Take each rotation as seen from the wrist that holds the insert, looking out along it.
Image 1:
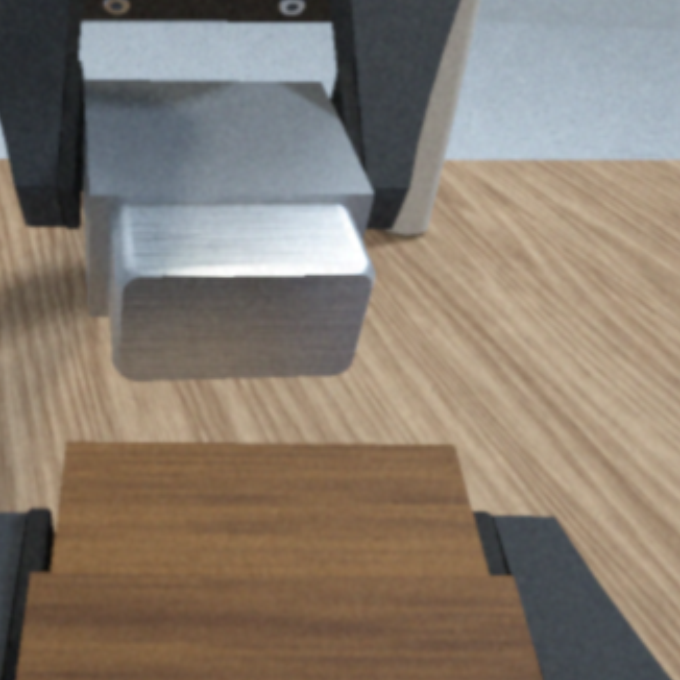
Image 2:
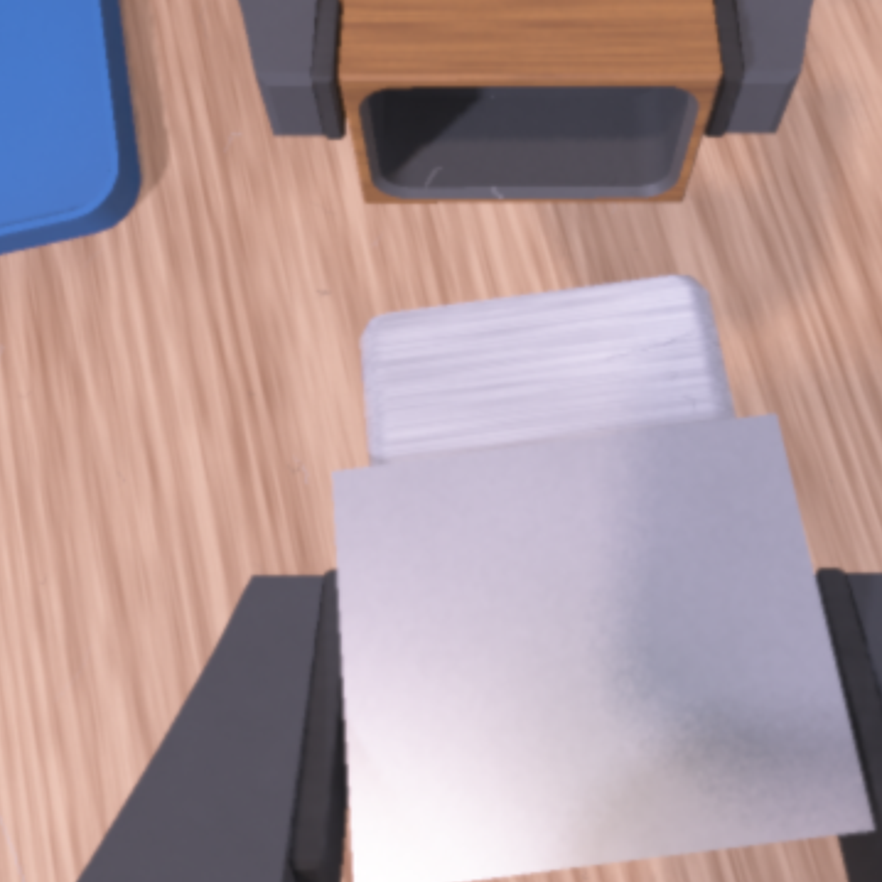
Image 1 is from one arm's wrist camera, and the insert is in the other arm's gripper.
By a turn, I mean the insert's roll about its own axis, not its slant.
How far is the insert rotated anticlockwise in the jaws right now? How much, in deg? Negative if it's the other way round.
4
